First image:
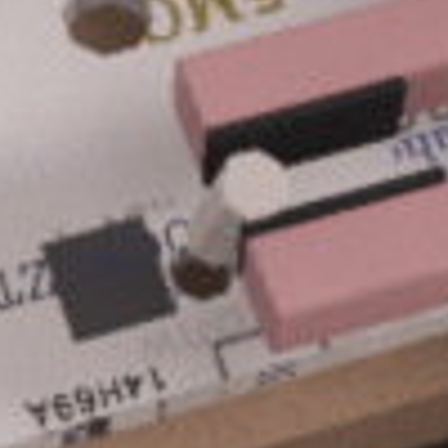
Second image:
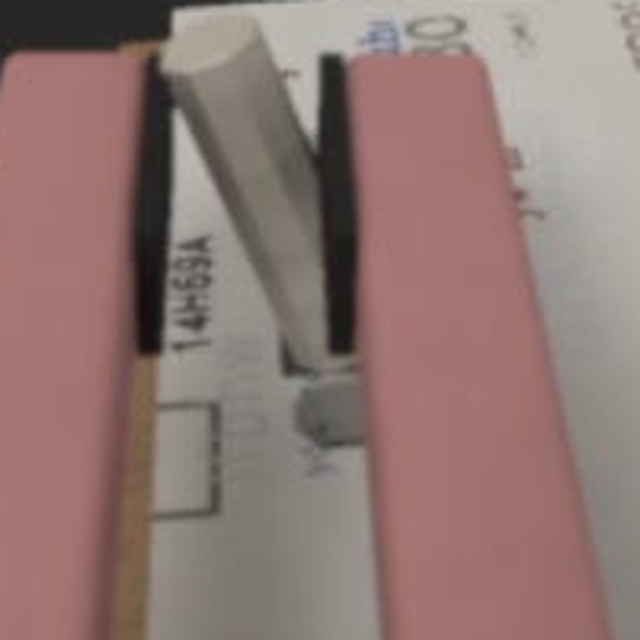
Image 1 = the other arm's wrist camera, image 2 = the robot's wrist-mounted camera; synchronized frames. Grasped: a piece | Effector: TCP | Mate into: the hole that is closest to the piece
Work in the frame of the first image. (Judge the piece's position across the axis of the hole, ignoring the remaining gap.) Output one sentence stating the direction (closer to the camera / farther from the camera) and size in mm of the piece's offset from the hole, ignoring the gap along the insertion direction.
The piece is 1 mm farther from the camera.

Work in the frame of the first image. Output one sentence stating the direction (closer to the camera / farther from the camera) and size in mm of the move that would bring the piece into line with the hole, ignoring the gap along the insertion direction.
Move it 1 mm closer to the camera.

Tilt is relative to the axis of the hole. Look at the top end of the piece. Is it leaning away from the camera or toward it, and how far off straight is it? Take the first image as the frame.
Toward the camera, 15.0 degrees

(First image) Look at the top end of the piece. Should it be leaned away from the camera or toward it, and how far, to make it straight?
Away from the camera, 15.0 degrees

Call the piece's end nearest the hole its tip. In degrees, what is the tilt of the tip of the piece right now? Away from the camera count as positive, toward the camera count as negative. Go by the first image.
+15.0°

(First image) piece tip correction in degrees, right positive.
6.5

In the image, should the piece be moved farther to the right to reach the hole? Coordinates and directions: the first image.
No
